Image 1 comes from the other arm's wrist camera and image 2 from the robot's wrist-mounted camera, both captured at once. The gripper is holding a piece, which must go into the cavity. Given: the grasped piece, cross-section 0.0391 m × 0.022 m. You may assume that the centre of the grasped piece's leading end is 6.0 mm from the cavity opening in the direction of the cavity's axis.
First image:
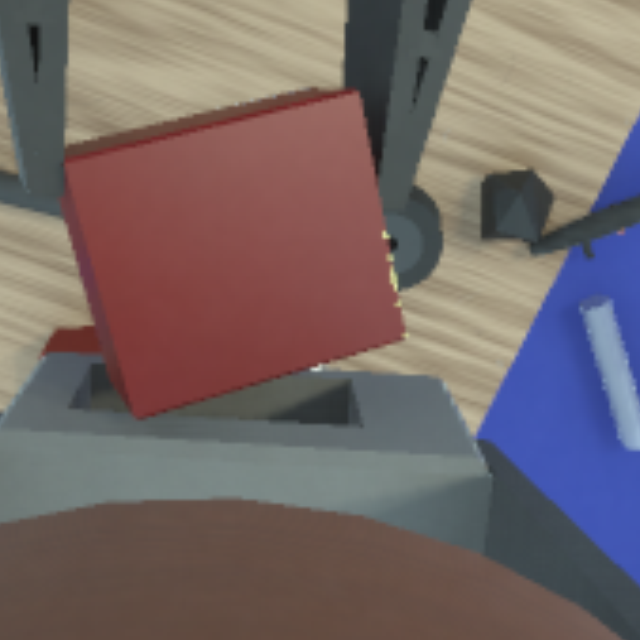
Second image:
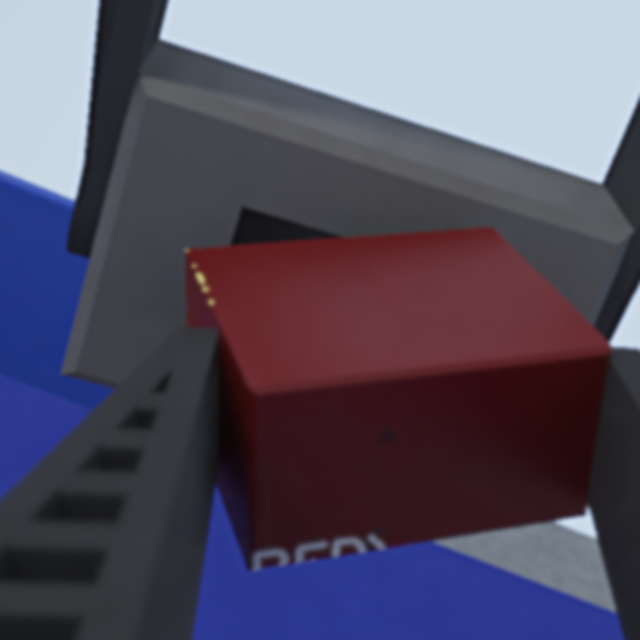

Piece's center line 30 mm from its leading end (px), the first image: [204, 155]
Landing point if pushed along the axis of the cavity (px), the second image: [340, 298]
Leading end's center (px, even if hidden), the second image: [340, 315]
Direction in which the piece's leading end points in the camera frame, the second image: [-0.35, -0.46, 0.82]

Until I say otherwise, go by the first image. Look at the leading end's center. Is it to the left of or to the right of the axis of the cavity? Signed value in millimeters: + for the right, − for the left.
+4.8

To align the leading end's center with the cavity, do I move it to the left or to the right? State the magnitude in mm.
Left, 4.8 mm
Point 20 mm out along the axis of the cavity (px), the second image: [370, 399]

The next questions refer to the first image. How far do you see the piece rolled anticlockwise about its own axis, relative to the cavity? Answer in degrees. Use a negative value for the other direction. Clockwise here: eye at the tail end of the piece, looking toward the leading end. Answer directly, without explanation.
+16

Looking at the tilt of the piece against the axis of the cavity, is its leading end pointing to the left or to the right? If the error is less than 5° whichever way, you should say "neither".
Right
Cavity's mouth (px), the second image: [366, 332]

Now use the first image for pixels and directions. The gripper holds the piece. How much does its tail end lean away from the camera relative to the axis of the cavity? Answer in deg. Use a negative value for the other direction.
-1
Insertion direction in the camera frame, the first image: [-0.08, 0.95, 0.30]
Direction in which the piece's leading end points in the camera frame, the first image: [0.20, 0.92, 0.32]
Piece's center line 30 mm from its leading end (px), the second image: [419, 436]
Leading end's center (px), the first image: [254, 362]

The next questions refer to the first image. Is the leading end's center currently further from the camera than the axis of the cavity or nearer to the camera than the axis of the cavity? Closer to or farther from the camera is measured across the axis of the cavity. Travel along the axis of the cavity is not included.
Nearer
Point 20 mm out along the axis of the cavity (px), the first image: [227, 259]
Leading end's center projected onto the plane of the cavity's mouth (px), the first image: [251, 402]
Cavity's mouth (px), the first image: [219, 393]

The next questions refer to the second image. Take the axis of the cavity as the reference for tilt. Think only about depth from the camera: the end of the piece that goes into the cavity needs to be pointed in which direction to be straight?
Away from the camera

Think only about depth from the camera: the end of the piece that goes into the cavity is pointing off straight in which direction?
Toward the camera

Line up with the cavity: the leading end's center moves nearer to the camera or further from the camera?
Further
